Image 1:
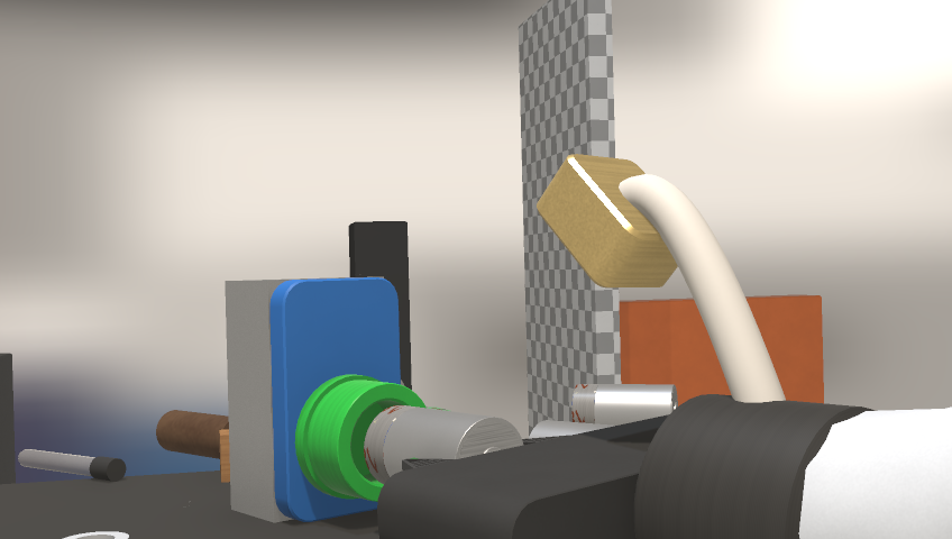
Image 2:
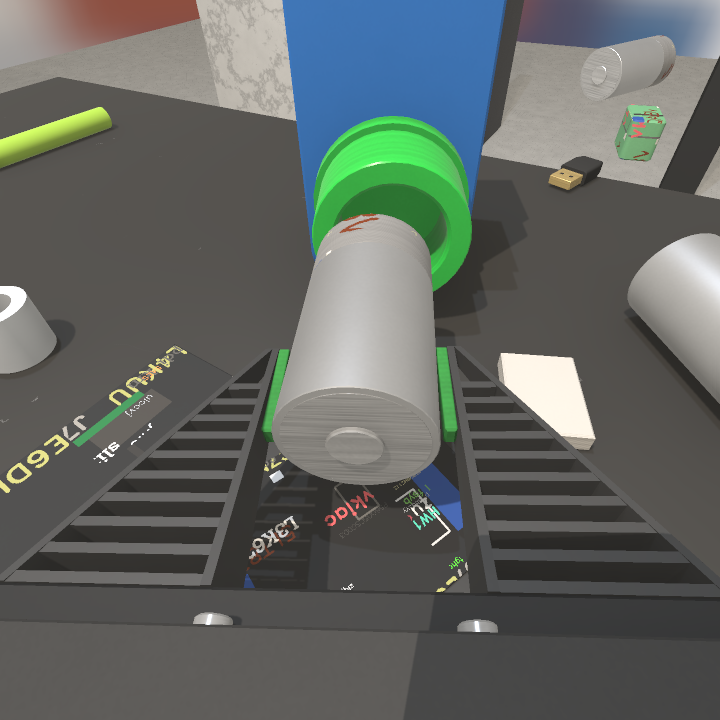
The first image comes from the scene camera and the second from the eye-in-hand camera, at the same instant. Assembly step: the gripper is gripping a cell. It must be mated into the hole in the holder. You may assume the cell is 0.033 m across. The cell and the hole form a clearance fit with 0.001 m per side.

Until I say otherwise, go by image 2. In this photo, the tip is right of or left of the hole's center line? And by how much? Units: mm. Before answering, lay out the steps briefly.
Tip at (373, 266), hole at (391, 241)
Gap along the axis ≈ 14.6 mm
Pushed straight in, it lands at (374, 239)
Its miss has a component of 16.8 px left
Scale that way ≈ 3.21 px/mm
Offset = 16.8 / 3.21 = 5.2 mm
Answer: left, 5.2 mm
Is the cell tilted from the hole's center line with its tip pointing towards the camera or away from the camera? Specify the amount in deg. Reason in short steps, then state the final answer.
Tip at (373, 266)
50 mm back along its center line: (359, 399)
If it were straight, that would be at (369, 401)
The difference has a component of 1.5 px towards the camera
At about 2.97 px/mm, that's 1.5 / 2.97 = 0.5 mm
Its rear end leans asin(0.5 / 50) = 1° that way, so its tip points away from the camera
Answer: away, 1°
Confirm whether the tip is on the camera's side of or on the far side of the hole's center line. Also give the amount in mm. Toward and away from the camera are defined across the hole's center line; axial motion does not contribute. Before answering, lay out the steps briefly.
Image 2: tip at (373, 266), hole at (391, 241)
Image 1: tip at (397, 445), hole at (387, 442)
Let g be the gap along the axis, d the offset away from image 2's camera, and s the offset to the right in image 2
s ≈ -5.2 mm
In image 2 it looks 6.7 mm out along the axis: 0.52 g + 0.85 d + 0.03 s = 6.7
In image 1 it looks 0.6 mm across the axis (down is positive): 0.96 d - 0.26 s = 0.6
Solving: g = 14.5 mm, d = -0.8 mm
Answer: camera's side, 0.8 mm
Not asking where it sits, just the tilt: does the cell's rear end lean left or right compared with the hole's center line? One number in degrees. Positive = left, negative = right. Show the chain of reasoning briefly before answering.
Tip at (373, 266)
50 mm back along its center line: (359, 399)
If it were straight, that would be at (369, 401)
The difference has a component of 9.8 px left
At about 4.71 px/mm, that's 9.8 / 4.71 = 2.1 mm
Its rear end leans asin(2.1 / 50) = 2° that way, so its tip points right
Answer: 2
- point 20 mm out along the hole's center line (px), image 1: (416, 447)
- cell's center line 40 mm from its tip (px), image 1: (456, 456)
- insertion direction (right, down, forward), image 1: [-0.65, 0.01, 0.76]
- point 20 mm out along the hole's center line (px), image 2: (391, 279)
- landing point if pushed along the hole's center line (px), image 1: (377, 442)
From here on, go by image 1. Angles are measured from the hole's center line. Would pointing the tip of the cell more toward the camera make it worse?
No
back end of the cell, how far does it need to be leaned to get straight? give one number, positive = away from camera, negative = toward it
+2°
